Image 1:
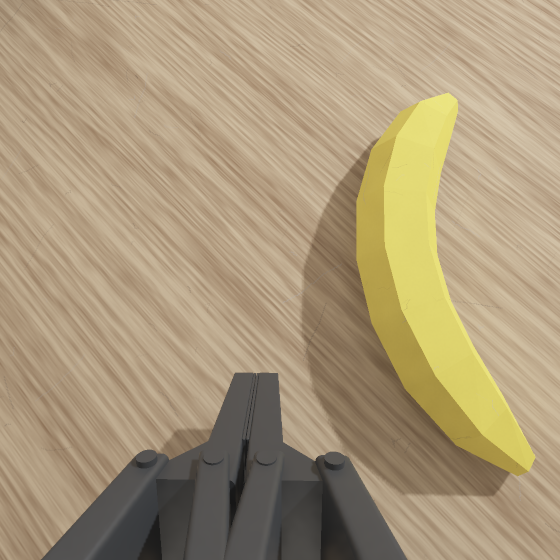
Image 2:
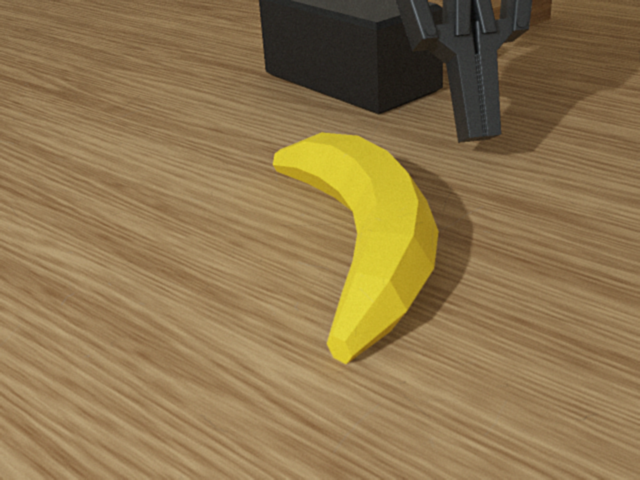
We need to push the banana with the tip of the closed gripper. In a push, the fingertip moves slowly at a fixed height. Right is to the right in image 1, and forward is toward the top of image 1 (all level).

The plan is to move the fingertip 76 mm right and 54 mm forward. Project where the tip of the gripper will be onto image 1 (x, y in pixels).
(457, 254)

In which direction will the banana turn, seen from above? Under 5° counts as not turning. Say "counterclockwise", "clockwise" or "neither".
counterclockwise
